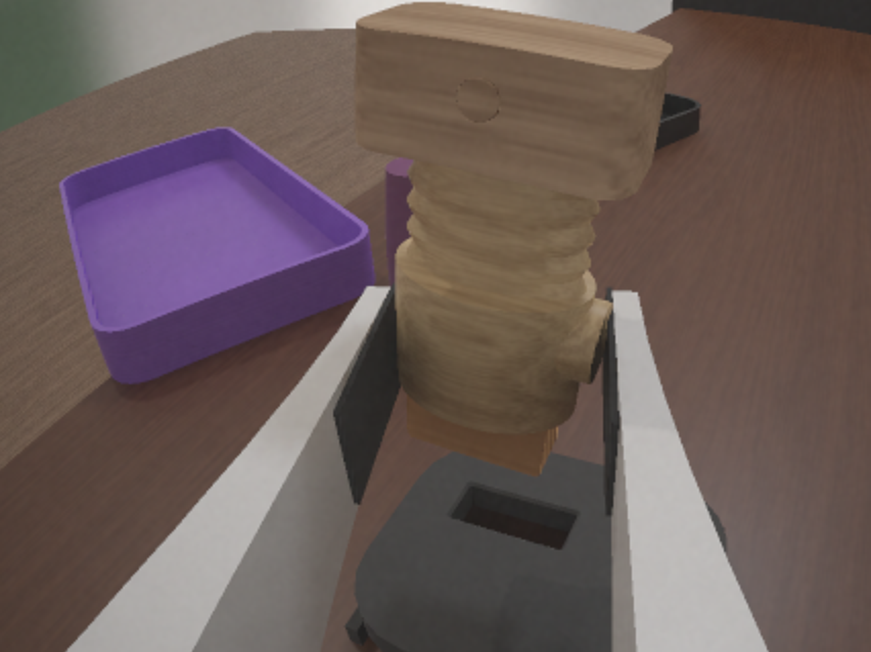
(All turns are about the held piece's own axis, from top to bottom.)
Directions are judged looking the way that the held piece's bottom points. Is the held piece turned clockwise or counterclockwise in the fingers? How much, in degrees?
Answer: Clockwise, 15 degrees

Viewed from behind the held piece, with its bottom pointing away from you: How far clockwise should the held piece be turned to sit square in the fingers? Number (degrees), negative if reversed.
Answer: -15
